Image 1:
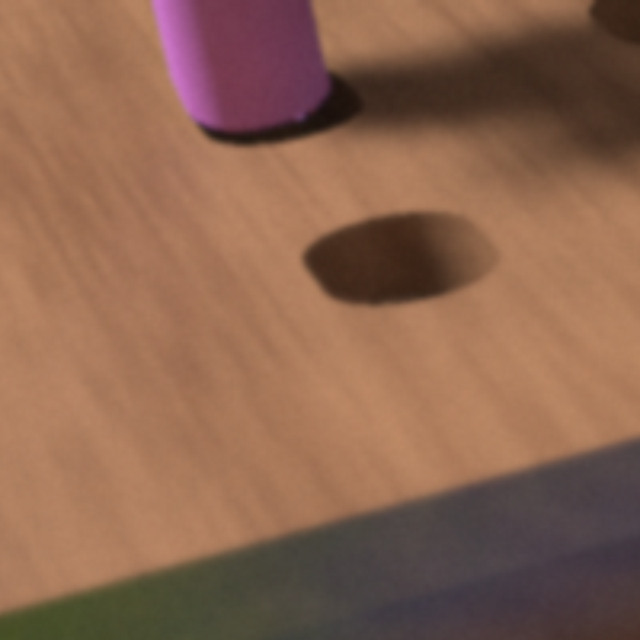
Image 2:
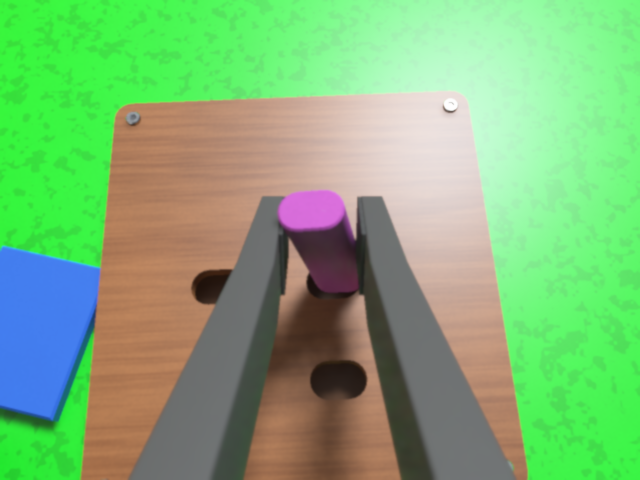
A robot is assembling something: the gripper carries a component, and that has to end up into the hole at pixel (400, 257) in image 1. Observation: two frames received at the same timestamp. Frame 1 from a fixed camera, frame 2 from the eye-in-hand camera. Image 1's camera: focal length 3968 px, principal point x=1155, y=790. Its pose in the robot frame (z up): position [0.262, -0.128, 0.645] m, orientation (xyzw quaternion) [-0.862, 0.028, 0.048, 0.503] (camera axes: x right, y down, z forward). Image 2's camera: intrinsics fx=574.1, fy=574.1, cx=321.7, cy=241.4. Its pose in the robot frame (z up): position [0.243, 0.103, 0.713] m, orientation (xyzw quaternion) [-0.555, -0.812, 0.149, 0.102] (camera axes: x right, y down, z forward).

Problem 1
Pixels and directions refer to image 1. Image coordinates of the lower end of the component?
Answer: x=251, y=82

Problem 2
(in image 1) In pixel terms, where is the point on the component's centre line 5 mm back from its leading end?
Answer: x=232, y=4

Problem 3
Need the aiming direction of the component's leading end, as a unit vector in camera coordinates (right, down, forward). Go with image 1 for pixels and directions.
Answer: [0.07, 0.78, 0.62]

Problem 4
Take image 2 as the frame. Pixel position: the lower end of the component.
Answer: x=340, y=276

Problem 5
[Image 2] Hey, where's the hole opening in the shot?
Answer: x=218, y=286

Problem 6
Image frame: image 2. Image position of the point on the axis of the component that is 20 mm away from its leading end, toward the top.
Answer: x=327, y=248

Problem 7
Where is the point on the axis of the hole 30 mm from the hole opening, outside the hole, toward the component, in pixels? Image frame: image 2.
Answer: x=193, y=245

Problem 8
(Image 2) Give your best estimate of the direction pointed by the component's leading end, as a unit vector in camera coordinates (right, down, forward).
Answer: [0.17, 0.36, 0.92]

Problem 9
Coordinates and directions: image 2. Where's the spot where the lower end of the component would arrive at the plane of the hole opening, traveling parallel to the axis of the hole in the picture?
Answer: x=340, y=278

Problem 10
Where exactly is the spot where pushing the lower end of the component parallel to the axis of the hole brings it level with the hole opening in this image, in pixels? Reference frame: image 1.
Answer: x=255, y=101

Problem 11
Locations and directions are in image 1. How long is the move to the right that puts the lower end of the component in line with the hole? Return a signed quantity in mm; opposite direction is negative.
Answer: +5.7

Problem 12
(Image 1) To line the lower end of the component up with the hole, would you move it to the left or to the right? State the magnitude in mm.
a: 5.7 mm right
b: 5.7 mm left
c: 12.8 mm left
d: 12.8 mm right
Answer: a

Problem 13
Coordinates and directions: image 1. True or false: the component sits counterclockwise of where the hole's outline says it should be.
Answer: False.

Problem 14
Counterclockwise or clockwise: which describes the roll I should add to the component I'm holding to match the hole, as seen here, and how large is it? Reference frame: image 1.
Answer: Counterclockwise, 2.7°.

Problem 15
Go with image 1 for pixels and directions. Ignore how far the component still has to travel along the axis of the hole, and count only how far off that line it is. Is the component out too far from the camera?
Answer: Yes

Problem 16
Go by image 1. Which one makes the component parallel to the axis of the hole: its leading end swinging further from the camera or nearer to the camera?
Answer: Nearer

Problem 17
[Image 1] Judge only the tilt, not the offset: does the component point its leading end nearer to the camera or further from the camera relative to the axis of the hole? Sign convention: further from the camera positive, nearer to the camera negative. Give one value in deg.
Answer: +9.5
